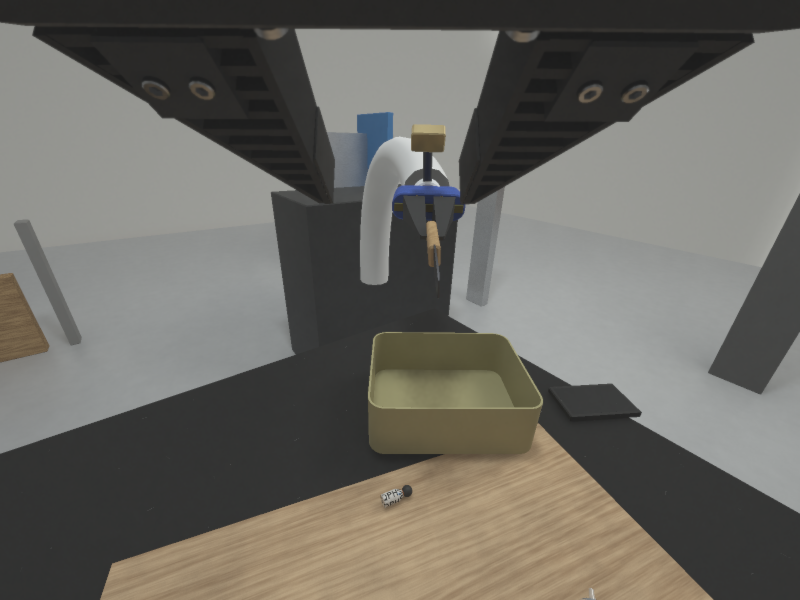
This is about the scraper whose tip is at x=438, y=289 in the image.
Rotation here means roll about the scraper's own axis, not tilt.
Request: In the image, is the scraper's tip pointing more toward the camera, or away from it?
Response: toward

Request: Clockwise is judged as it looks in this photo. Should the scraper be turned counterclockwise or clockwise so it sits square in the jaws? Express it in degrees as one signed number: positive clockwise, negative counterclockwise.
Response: 4.3

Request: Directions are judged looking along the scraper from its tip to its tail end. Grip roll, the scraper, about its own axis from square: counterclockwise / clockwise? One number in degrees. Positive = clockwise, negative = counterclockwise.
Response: -4.3

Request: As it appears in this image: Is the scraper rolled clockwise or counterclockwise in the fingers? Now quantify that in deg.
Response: 4.3° counterclockwise

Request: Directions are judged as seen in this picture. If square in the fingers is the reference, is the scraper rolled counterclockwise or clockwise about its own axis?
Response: counterclockwise
